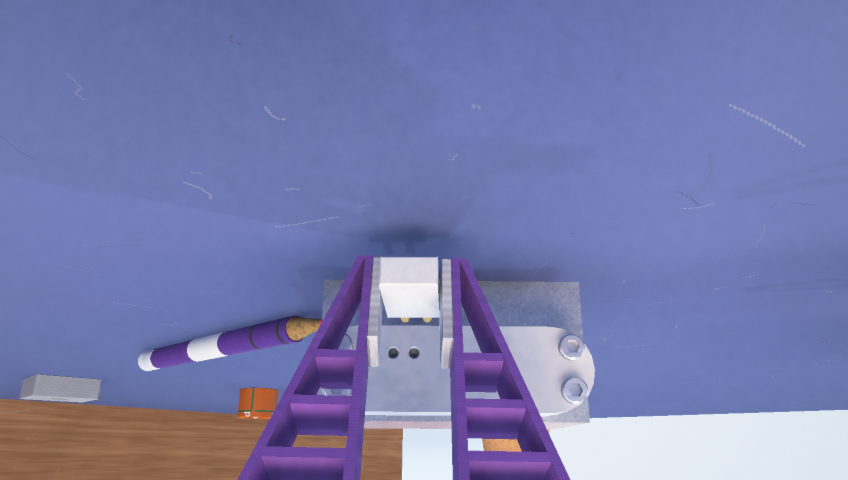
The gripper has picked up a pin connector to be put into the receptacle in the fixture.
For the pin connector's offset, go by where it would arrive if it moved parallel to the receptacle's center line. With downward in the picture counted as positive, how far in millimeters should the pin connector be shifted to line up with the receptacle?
+6 mm
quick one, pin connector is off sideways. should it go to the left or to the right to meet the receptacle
to the left
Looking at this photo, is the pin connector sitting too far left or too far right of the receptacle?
It's sitting too far right.
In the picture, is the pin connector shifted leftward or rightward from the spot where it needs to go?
It's shifted rightward.
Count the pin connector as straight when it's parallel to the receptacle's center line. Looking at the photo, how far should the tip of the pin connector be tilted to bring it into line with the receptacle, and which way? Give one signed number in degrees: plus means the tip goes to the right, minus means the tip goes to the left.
-3°
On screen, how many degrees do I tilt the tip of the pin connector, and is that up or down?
8°, up
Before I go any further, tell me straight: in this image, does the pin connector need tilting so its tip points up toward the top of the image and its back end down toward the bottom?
Yes
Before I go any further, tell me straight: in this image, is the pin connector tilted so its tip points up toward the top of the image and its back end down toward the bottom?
No
